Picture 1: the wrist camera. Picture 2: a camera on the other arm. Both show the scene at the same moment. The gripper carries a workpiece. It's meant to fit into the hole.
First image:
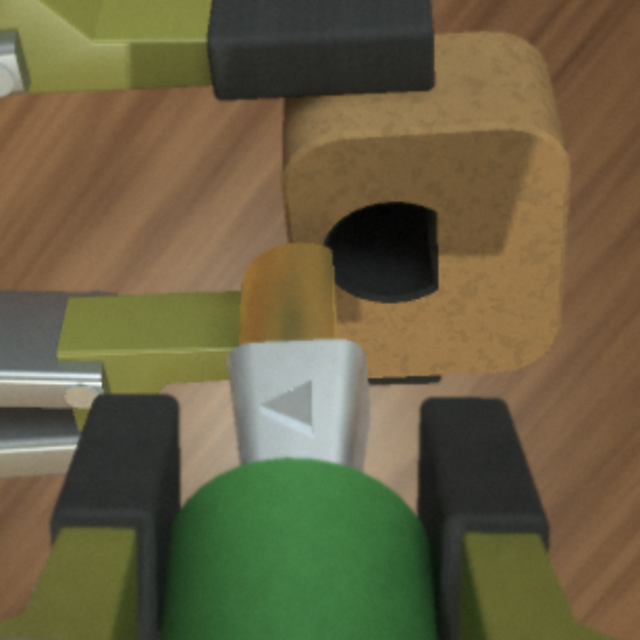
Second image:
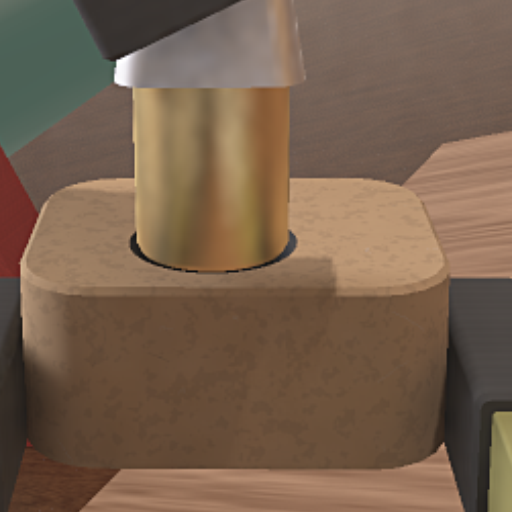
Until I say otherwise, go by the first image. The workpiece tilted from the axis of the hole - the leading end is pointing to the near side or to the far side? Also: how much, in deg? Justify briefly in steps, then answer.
If it were straight, the workpiece would be seen about 45° from end-on
It's seen about 45° from end-on
Its back end leans 45 - 45 = 0°
Final answer: 0°
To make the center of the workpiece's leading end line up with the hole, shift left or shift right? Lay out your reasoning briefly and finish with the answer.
Leading end at (300, 283), hole at (392, 254)
Gap along the axis ≈ 3.8 mm
Pushed straight in, it lands at (300, 259)
Its miss has a component of 91.7 px left
Scale that way ≈ 8.67 px/mm
Offset = 91.7 / 8.67 = 10.6 mm
Final answer: Right
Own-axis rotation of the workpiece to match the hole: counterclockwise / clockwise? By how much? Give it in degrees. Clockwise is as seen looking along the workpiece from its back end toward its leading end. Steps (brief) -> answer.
Across its leading end, its midline runs from (256, 285) to (344, 281)
Matched to the hole, that would run from (256, 285) to (344, 280)
So it's rolled about 0°
Final answer: 0°
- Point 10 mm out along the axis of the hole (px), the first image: (396, 317)
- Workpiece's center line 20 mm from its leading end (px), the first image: (300, 422)
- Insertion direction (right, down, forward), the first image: [0.03, -0.64, 0.77]
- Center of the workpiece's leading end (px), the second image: (212, 243)
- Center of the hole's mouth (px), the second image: (213, 241)
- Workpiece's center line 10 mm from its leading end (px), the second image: (211, 134)
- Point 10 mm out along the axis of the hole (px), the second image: (212, 141)
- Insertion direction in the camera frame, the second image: [0.02, 0.97, 0.23]
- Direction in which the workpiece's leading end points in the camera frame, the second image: [0.02, 0.97, 0.23]
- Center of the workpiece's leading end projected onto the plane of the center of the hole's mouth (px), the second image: (212, 284)
